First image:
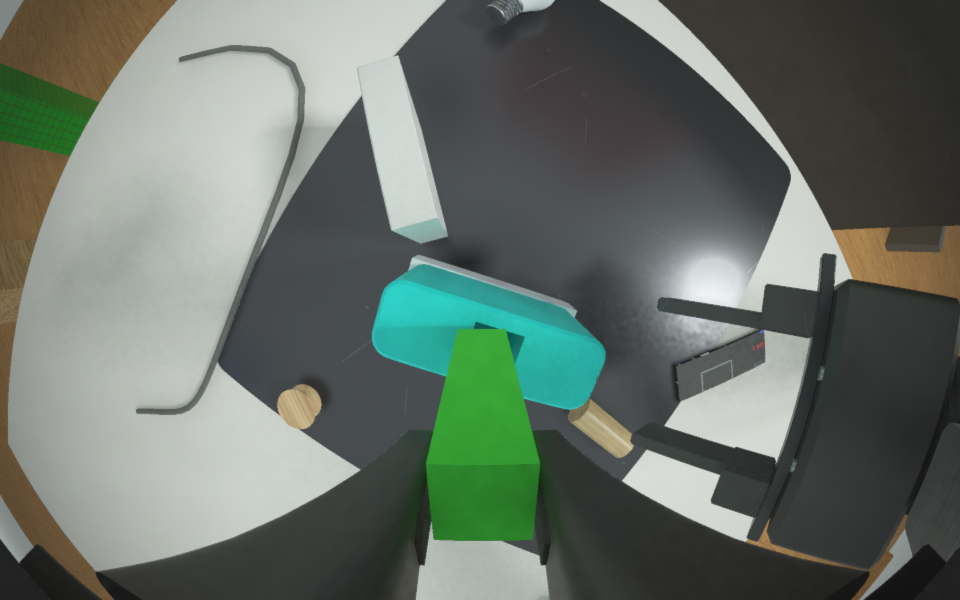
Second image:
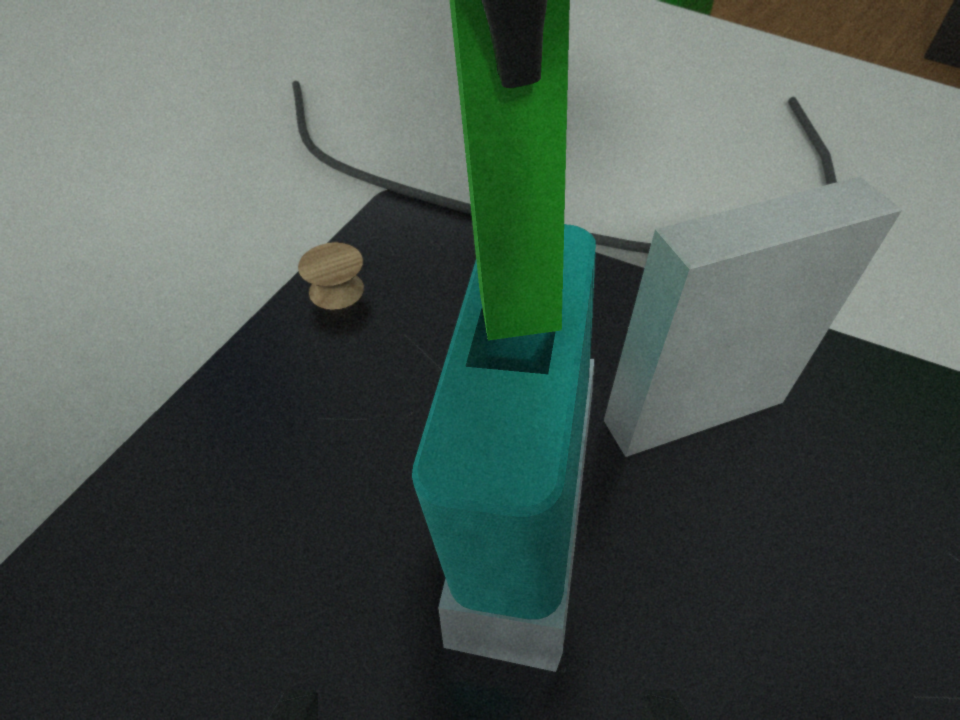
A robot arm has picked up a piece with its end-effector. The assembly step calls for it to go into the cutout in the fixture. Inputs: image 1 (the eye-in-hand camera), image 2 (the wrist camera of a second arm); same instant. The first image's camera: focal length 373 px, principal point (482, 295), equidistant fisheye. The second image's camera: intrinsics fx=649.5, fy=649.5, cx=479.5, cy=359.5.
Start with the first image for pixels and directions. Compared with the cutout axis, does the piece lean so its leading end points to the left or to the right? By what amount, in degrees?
Right, 1°

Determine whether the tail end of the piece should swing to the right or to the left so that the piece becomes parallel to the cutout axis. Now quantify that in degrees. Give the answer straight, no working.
Right, 1°
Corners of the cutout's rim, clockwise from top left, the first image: (475, 321), (525, 336), (508, 382), (460, 368)

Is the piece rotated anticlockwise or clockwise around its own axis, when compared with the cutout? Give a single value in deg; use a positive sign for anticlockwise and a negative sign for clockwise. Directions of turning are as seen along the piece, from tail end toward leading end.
18

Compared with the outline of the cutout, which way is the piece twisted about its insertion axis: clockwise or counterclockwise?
It's twisted counterclockwise.
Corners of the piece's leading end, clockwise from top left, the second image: (479, 290), (548, 281), (561, 330), (487, 340)
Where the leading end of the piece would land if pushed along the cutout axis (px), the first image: (481, 346)

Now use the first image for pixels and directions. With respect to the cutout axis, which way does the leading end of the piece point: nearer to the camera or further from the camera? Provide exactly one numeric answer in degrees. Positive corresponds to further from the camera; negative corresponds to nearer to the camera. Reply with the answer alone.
1
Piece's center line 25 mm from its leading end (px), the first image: (481, 380)
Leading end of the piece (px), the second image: (519, 309)
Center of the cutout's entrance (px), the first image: (492, 352)
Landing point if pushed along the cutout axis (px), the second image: (520, 325)

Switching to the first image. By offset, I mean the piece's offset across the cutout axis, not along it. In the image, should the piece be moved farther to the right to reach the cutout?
Yes

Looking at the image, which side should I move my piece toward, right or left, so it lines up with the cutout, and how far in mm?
Right, 3.6 mm
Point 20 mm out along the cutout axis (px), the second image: (507, 270)
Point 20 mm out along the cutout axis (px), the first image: (495, 375)

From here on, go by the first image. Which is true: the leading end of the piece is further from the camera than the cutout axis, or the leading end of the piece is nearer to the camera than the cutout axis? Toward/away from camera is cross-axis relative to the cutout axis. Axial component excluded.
Nearer

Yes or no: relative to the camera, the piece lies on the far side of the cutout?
No
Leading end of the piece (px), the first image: (481, 351)
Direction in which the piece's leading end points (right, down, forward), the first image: [-0.01, -0.16, 0.99]
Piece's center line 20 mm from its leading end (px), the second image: (515, 236)
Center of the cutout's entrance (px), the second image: (513, 339)
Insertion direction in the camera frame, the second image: [0.10, 0.65, 0.75]

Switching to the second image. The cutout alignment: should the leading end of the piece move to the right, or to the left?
Left
